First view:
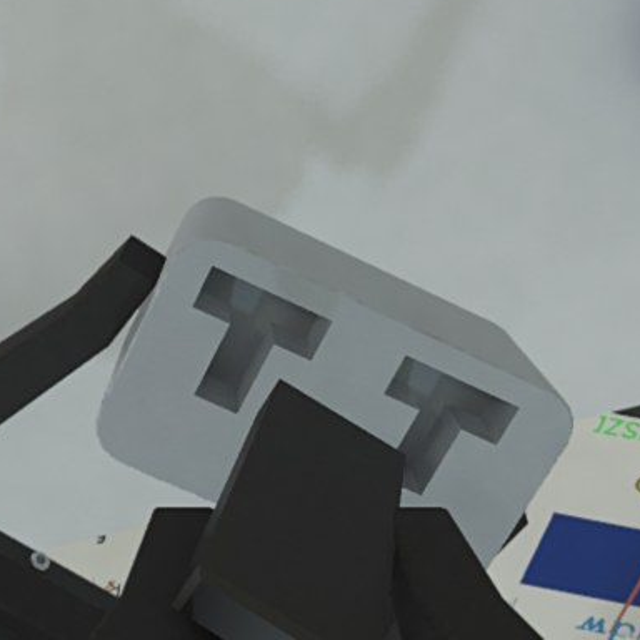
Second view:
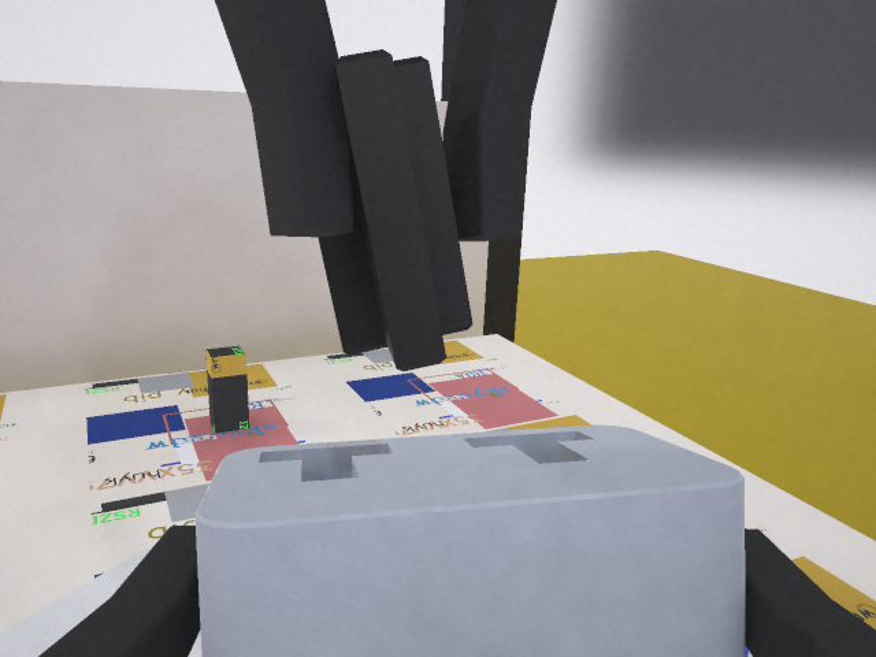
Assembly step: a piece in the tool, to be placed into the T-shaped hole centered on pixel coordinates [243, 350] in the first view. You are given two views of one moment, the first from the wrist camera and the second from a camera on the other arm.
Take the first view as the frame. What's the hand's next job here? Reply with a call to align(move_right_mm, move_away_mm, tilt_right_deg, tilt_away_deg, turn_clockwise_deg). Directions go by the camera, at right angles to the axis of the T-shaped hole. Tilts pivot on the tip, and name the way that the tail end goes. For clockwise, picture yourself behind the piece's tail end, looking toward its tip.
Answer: align(-8.4, -11.7, 15, -4, -3)
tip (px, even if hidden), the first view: (308, 463)
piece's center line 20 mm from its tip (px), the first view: (280, 551)
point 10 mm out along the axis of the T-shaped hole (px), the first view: (244, 374)
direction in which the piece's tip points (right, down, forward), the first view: [0.25, -0.33, 0.91]
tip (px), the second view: (412, 349)
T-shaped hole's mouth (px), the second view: (327, 462)
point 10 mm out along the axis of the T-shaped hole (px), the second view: (325, 399)
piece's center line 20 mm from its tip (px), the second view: (387, 218)
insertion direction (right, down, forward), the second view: [0.03, 1.00, 0.05]
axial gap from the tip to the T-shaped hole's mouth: 17.5 mm
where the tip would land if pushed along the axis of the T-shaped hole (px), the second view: (416, 464)
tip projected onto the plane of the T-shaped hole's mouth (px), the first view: (300, 410)
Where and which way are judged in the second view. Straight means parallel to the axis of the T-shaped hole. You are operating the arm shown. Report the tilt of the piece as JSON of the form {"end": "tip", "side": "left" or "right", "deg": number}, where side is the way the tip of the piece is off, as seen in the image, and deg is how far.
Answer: {"end": "tip", "side": "right", "deg": 10}
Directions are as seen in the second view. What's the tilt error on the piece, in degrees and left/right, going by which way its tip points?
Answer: 10° right
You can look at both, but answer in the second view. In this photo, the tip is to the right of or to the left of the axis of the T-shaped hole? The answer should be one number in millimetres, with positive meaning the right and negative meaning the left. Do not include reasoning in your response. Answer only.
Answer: 13.7
